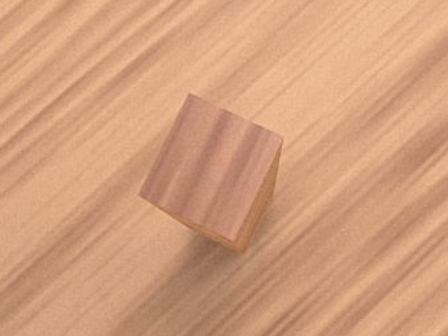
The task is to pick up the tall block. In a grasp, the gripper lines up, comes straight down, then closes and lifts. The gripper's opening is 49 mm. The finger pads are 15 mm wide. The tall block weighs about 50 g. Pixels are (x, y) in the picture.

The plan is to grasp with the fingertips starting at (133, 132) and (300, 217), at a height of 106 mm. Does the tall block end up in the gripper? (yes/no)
yes
